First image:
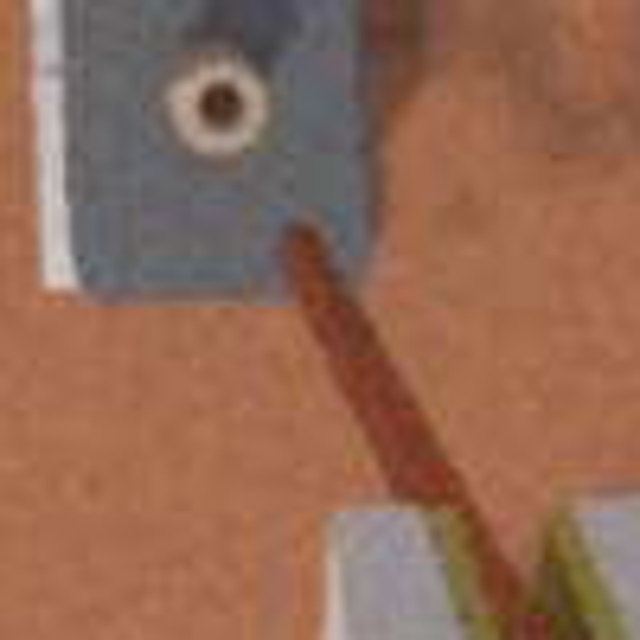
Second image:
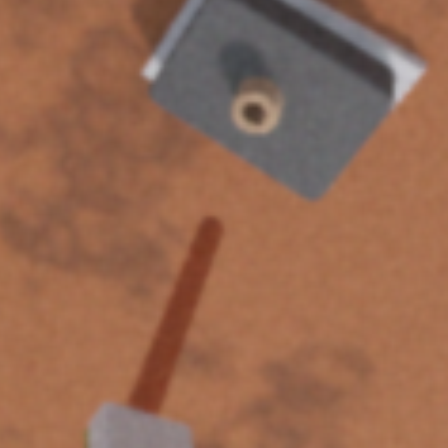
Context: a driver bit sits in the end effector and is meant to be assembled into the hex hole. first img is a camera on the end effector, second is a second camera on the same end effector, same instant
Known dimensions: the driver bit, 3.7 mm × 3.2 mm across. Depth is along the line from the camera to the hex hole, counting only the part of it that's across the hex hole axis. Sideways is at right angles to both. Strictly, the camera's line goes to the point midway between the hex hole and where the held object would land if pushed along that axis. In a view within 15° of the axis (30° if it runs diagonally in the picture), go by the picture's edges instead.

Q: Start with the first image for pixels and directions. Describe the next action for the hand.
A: It's lined up and straight, so push it straight in.
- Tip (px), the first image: (298, 248)
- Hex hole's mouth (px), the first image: (221, 106)
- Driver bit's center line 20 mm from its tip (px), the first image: (374, 388)
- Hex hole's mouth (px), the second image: (253, 113)
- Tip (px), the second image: (211, 225)
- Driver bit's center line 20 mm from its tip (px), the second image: (174, 324)
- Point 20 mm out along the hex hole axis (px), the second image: (229, 180)
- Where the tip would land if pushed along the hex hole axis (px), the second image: (253, 112)
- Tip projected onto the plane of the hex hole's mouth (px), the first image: (221, 104)
